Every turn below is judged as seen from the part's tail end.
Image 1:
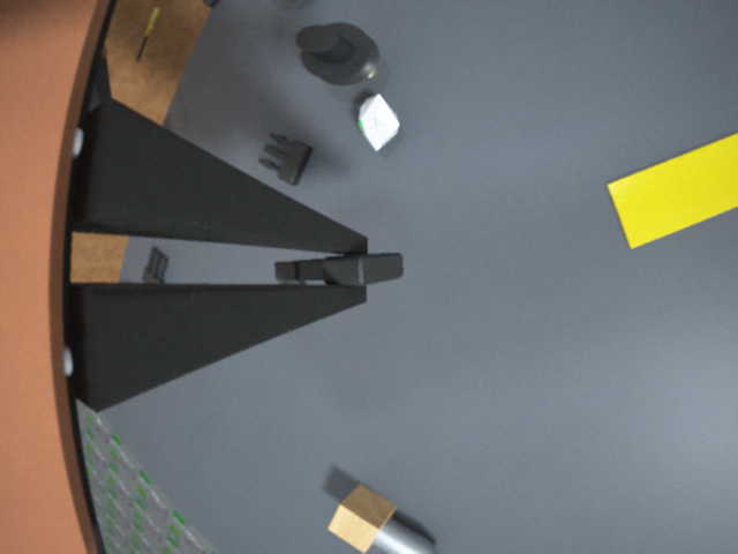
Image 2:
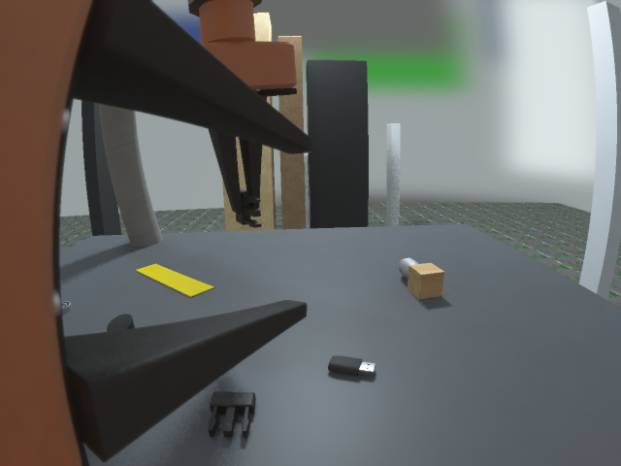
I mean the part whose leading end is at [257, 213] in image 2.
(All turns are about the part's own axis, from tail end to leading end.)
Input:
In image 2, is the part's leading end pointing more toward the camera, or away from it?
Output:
Toward
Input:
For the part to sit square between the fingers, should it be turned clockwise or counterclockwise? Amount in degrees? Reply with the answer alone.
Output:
6° clockwise
